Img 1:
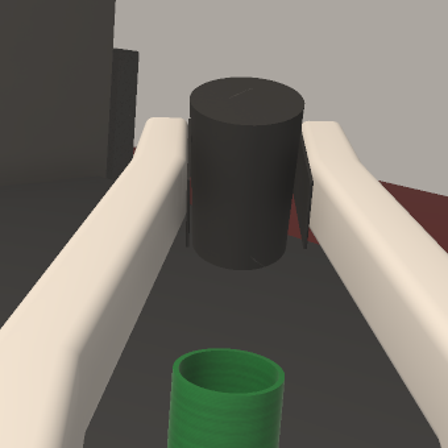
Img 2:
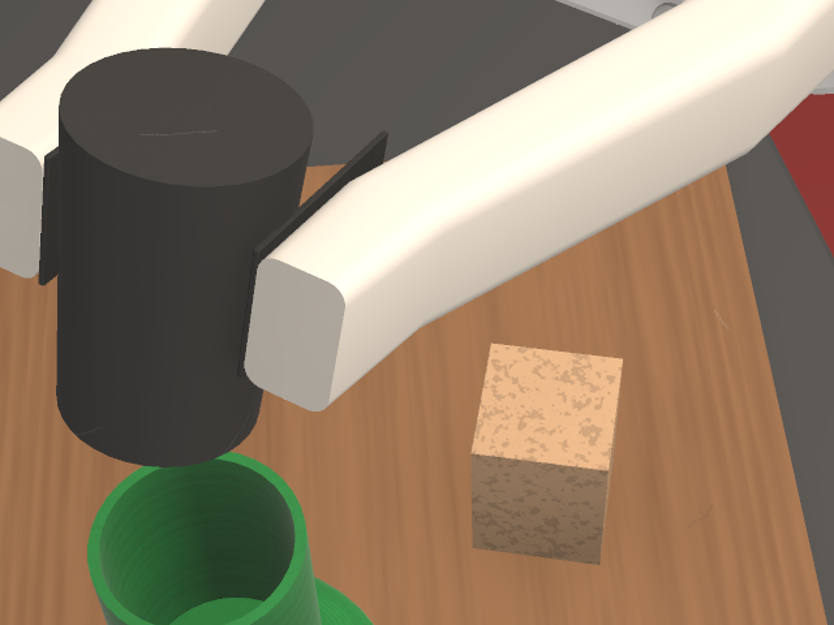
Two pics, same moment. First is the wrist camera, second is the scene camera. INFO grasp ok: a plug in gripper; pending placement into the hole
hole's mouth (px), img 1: x=228, y=370
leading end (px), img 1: x=239, y=242
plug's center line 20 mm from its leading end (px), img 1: x=243, y=166
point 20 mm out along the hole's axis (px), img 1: x=235, y=289
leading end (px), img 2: x=159, y=397
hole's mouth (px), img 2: x=197, y=541
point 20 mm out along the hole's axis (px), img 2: x=174, y=452
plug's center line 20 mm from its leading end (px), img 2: x=174, y=249
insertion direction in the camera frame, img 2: [0.03, 0.60, 0.80]
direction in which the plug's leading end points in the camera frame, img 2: [-0.16, 0.78, 0.61]
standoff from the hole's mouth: 31.4 mm
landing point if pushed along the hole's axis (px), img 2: x=195, y=543
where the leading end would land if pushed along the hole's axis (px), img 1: x=228, y=370
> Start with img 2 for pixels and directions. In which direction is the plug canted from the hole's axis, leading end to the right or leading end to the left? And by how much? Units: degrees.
15 degrees left
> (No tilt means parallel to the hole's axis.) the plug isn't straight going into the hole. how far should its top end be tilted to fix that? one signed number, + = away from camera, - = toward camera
-12°
